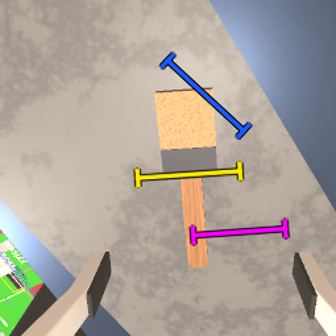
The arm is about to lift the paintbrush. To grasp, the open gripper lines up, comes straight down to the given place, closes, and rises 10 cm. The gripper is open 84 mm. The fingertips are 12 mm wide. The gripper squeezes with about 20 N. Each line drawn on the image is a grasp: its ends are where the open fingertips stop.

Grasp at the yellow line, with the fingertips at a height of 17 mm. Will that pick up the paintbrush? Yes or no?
No
